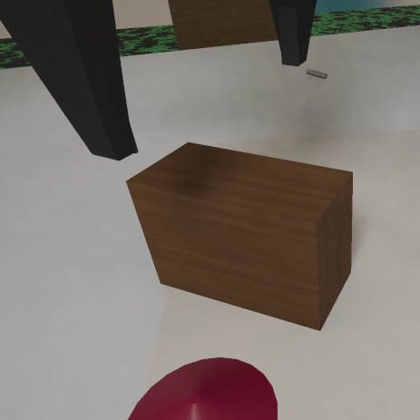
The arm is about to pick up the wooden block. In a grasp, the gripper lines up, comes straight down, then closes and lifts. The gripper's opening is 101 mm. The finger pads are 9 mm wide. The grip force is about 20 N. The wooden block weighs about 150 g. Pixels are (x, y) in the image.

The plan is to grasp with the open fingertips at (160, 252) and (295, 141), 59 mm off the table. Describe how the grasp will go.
It's held firmly, and lifts cleanly.
